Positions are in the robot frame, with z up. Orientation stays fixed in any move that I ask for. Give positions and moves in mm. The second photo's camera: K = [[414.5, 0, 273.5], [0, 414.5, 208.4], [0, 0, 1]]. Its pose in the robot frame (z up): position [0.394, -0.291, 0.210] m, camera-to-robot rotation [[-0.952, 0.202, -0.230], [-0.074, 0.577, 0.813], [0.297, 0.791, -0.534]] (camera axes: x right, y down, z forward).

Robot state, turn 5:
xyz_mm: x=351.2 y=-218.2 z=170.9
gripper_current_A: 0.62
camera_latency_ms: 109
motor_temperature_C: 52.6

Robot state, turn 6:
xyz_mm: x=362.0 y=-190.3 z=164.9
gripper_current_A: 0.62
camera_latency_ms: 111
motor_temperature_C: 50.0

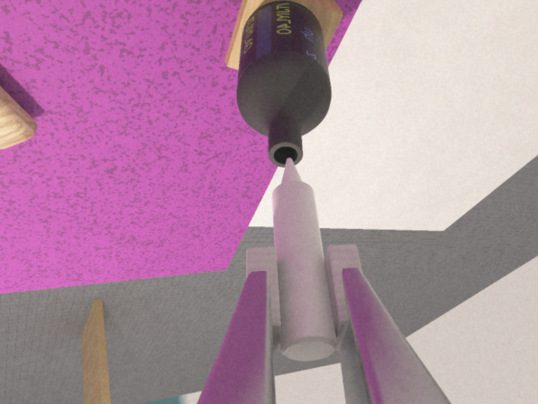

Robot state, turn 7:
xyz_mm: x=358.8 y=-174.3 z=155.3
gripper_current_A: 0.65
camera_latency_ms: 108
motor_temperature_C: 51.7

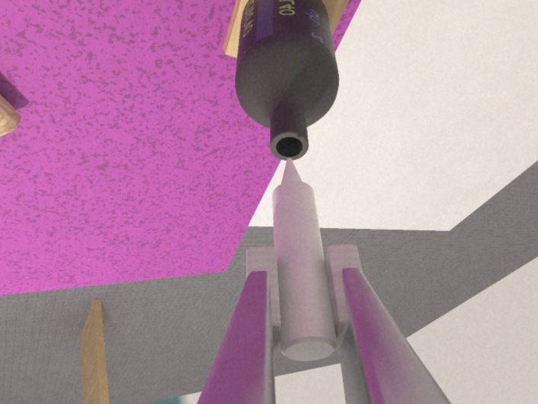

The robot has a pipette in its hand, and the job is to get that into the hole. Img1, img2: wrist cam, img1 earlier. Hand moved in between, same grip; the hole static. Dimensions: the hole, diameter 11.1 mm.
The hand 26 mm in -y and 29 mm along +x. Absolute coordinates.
x=387.8 y=-200.3 z=155.3
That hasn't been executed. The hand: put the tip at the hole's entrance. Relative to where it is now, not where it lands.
x=-3.5 y=3.3 z=-9.4
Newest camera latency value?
108 ms
